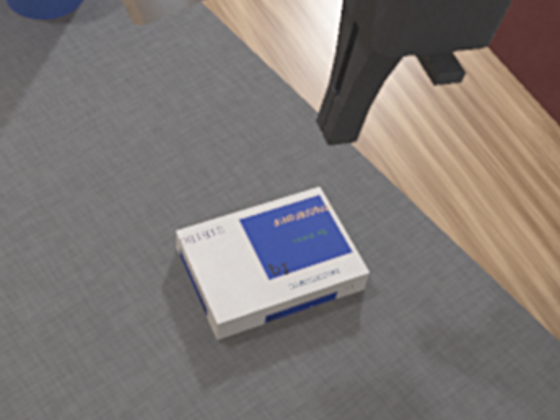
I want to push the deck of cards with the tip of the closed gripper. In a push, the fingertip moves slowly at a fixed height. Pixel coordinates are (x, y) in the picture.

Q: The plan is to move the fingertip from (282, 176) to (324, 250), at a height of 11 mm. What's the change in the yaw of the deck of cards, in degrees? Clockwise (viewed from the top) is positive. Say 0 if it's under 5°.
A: 38
